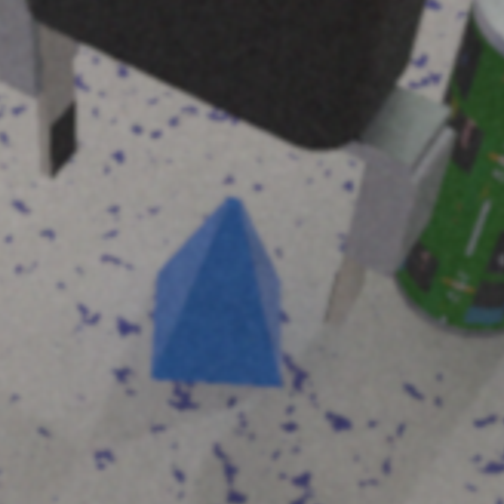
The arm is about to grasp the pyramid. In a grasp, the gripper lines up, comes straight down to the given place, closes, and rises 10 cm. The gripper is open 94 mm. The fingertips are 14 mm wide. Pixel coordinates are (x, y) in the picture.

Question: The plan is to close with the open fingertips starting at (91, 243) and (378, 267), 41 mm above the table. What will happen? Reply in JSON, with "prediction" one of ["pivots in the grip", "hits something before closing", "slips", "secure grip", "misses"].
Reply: {"prediction": "secure grip"}
